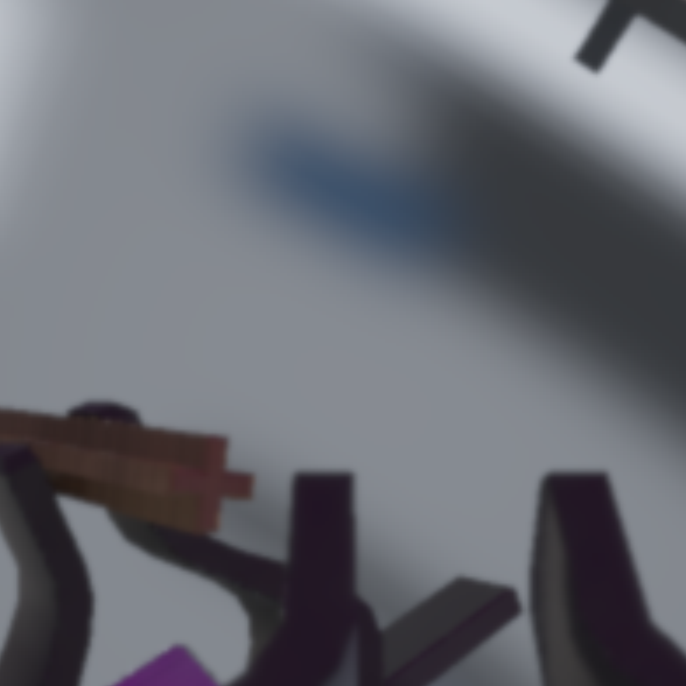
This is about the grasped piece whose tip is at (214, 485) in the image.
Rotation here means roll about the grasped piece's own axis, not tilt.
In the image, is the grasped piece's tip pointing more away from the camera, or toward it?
toward

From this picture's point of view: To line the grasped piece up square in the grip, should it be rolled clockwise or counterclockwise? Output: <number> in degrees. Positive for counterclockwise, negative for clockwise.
30.8

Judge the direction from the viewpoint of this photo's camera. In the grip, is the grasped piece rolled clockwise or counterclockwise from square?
clockwise

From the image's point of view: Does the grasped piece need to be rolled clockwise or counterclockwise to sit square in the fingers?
counterclockwise
